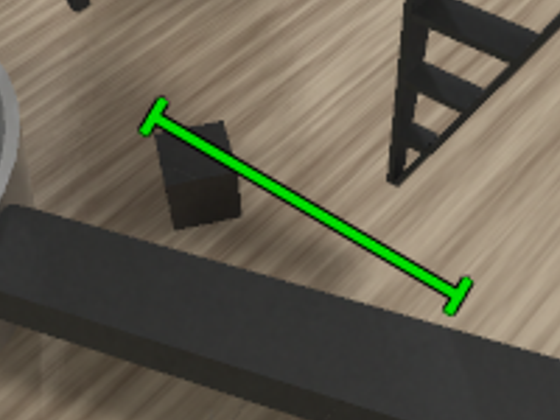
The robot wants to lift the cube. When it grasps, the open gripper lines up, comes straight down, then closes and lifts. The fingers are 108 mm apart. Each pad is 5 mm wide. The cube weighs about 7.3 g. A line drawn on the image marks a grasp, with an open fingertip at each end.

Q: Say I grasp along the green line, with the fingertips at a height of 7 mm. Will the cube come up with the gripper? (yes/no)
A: no
